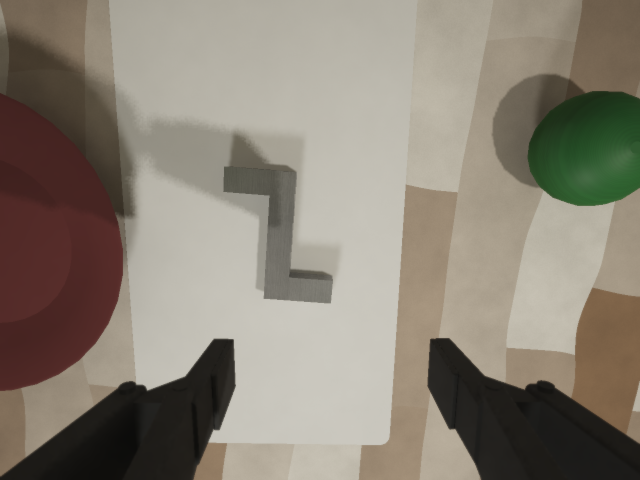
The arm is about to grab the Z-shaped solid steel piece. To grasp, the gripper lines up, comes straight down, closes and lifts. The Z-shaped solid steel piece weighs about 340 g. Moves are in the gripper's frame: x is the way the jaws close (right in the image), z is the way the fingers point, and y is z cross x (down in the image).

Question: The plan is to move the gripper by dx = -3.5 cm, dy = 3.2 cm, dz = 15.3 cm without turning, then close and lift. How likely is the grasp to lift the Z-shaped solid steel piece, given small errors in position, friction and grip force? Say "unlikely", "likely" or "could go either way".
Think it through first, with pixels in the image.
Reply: Open fingertips: [232, 303] and [326, 302]
Their height above the table: 0.6 cm
Way in: a finger hits the Z-shaped solid steel piece at [327, 303].
Answer: unlikely
